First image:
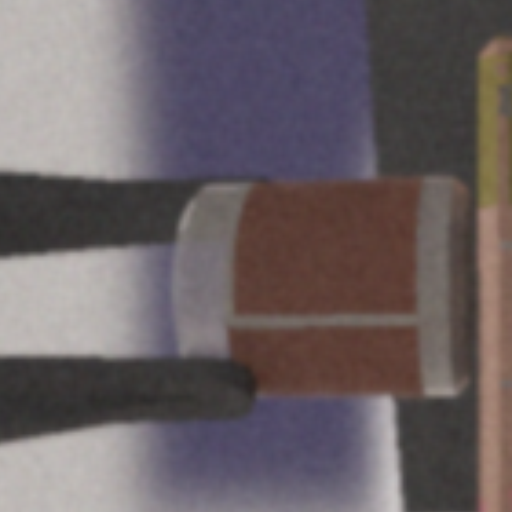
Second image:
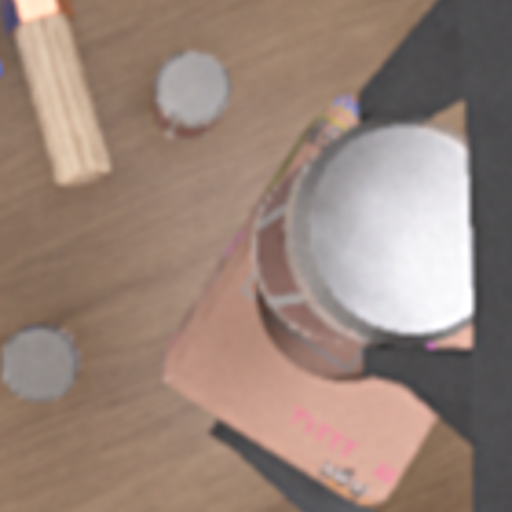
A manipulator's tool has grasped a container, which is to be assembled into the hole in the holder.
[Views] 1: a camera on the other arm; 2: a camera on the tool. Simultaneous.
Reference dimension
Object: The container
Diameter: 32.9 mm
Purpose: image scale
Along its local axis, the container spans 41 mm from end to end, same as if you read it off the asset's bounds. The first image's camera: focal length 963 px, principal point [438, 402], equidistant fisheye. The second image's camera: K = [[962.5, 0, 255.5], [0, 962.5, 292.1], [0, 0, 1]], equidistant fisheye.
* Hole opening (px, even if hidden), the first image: [486, 312]
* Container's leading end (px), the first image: [469, 286]
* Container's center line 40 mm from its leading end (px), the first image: [212, 290]
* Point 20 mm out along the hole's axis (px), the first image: [349, 313]
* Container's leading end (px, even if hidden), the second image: [340, 251]
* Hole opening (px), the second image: [347, 288]
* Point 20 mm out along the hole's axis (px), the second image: [377, 284]
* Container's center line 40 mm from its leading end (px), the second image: [408, 229]
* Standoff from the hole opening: 3 mm
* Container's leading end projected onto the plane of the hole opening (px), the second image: [337, 252]
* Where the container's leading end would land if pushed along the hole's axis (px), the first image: [487, 285]

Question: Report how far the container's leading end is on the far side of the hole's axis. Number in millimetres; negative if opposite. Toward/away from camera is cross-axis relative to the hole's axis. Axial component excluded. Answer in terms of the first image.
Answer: 6

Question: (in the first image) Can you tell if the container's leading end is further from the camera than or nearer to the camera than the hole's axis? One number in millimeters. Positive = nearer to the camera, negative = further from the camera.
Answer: -6
